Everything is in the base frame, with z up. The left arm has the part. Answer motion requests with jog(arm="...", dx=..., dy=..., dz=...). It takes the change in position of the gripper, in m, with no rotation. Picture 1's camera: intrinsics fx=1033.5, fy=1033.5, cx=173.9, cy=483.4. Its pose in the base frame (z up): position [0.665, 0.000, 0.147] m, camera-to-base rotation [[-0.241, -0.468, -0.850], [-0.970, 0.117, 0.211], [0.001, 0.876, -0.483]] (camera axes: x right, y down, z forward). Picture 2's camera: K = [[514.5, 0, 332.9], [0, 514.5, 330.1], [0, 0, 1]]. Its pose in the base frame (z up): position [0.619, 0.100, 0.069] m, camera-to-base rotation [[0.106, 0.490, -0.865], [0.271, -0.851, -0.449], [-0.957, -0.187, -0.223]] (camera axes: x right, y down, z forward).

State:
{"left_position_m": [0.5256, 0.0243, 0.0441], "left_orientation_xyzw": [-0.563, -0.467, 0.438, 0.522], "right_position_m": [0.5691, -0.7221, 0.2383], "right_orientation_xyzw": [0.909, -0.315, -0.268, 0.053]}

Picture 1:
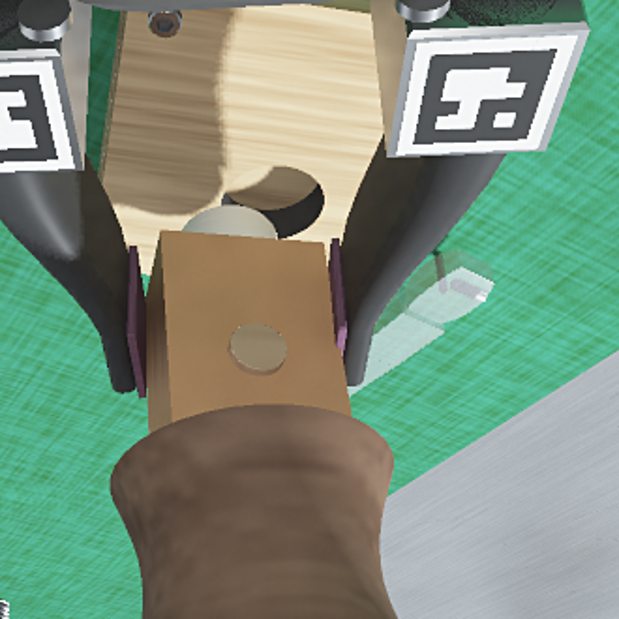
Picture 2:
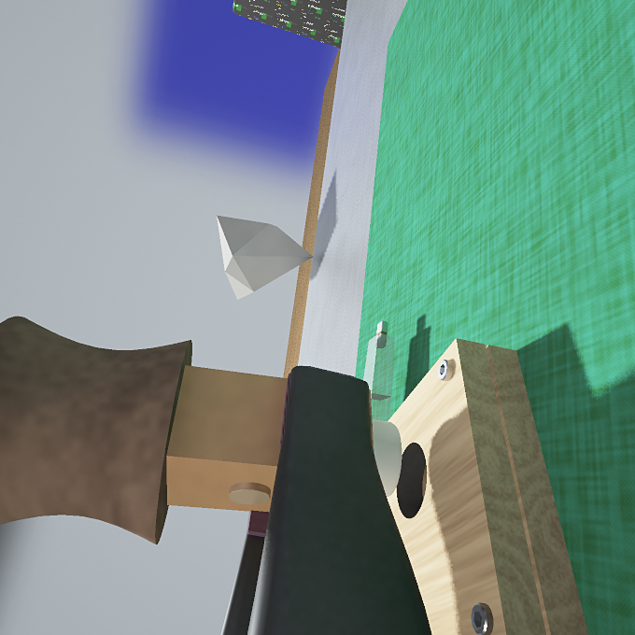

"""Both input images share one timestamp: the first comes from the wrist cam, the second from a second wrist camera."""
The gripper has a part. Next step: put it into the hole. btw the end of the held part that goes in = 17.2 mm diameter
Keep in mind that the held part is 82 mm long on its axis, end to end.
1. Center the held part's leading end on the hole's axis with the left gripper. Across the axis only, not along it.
jog(arm="left", dx=-0.0029, dy=-0.0080, dz=0.0000)
